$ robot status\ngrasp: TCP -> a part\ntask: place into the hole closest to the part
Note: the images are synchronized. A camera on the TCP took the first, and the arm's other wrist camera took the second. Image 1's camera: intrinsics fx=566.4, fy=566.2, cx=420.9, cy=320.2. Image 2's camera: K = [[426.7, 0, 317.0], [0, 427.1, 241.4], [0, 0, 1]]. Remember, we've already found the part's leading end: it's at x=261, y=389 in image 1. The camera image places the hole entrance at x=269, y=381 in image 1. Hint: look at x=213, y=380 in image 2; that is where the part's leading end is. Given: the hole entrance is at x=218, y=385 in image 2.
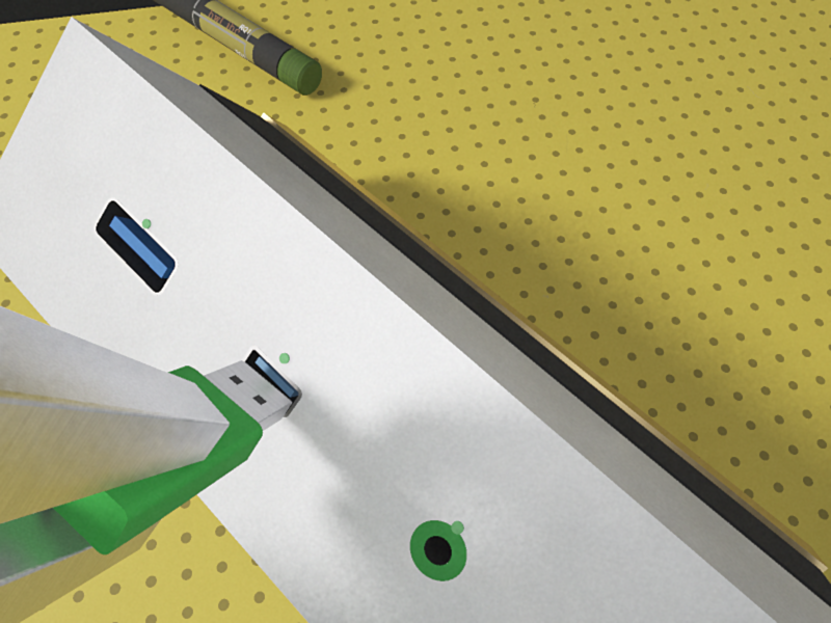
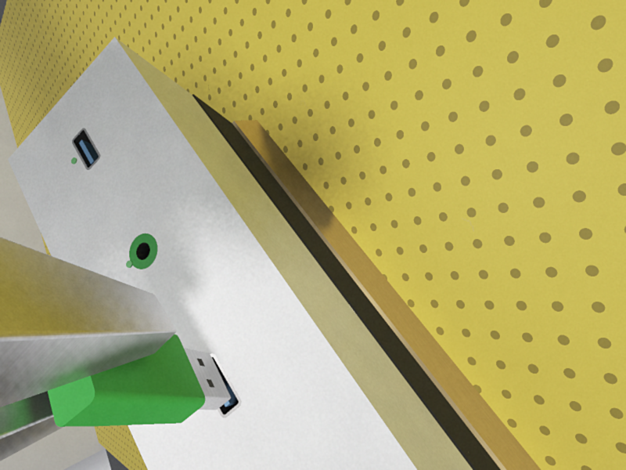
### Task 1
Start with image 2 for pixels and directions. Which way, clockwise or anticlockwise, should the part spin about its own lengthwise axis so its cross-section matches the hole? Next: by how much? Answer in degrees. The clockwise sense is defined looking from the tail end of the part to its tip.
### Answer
0 degrees
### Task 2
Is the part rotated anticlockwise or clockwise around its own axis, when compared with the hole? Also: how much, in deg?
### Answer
0 degrees
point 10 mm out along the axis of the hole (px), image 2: x=190, y=391
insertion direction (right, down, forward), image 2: [0.37, 0.17, 0.91]
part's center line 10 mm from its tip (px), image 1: x=225, y=408
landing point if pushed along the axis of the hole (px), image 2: x=219, y=379
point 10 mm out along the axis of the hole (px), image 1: x=231, y=387
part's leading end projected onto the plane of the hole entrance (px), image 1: x=269, y=388
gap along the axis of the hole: 2.3 mm
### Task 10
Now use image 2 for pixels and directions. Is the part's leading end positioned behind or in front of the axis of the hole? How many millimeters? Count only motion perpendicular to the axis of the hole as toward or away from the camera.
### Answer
in front, 0.5 mm
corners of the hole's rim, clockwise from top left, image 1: x=253, y=347, x=300, y=393, x=284, y=415, x=239, y=369
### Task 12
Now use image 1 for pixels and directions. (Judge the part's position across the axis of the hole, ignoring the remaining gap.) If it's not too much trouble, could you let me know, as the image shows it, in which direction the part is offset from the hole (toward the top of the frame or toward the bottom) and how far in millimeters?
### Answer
Toward the bottom of the frame, 1.3 mm
